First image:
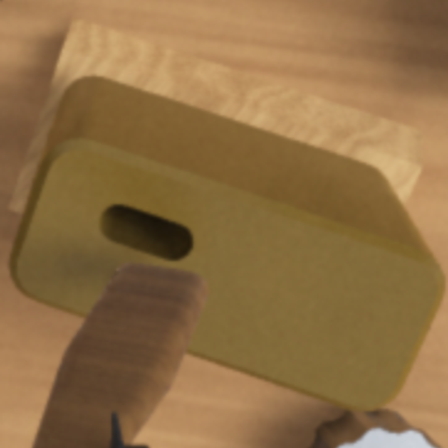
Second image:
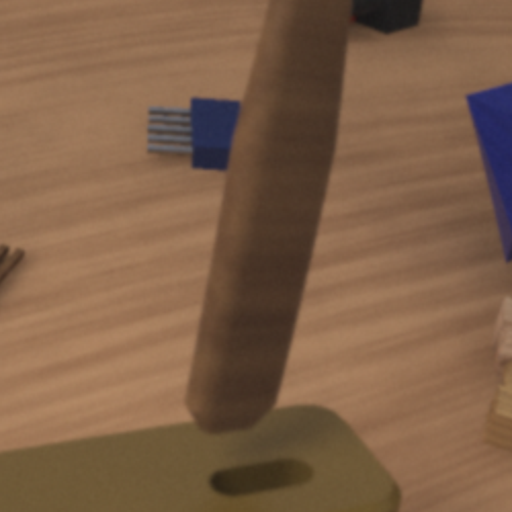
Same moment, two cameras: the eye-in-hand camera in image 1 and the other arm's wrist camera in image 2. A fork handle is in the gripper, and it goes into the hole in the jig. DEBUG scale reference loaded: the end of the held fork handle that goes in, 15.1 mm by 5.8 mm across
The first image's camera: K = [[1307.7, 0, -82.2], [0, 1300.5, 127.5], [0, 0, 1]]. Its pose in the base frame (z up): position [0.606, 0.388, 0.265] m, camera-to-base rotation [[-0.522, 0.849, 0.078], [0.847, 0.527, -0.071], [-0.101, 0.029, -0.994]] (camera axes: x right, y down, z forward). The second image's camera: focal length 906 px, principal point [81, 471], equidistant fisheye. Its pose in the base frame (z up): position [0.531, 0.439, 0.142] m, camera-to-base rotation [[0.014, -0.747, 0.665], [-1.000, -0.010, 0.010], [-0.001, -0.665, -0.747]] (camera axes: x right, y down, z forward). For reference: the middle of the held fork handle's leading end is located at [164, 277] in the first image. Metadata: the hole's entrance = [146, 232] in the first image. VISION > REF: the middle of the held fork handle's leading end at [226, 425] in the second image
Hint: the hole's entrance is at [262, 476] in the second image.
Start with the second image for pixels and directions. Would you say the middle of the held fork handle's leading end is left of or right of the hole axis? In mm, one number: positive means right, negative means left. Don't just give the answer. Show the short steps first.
Leading end at [226, 425], hole at [262, 476]
Gap along the axis ≈ 7.4 mm
Pushed straight in, it lands at [224, 467]
Its miss has a component of 38.2 px left
Scale that way ≈ 6.73 px/mm
Offset = 38.2 / 6.73 = 5.7 mm
Answer: -5.7
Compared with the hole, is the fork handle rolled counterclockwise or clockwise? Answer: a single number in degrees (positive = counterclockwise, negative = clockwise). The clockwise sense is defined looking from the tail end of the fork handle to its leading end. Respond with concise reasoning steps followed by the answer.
Across its leading end, its midline runs from [200, 429] to [250, 421]
Matched to the hole, that would run from [197, 425] to [254, 425]
So it's rolled about 14° counterclockwise
Answer: 14
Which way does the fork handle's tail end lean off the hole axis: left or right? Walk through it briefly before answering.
Leading end at [226, 425]
50 mm back along its center line: [297, 79]
If it were straight, that would be at [234, 76]
The difference has a component of 63.5 px right
At about 8.2 px/mm, that's 63.5 / 8.2 = 7.7 mm
Its tail end leans asin(7.7 / 50) = 9° that way, so its leading end points left
Answer: Right
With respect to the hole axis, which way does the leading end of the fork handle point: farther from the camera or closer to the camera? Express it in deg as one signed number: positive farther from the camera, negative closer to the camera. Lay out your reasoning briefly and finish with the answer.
If it were straight, the fork handle would be seen about 58° from end-on
It's seen about 61° from end-on
Its tail end leans 61 - 58 = 3° farther from the camera, so its leading end points closer to the camera
Answer: -3
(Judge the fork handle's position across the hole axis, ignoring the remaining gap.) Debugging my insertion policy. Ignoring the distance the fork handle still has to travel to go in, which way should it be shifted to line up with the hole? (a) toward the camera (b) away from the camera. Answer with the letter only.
a
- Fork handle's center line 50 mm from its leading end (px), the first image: [105, 391]
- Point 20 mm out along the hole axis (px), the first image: [145, 274]
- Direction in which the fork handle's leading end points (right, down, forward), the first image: [0.32, -0.19, 0.93]
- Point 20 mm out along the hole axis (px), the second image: [270, 356]
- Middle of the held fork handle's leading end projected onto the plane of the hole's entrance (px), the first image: [164, 261]
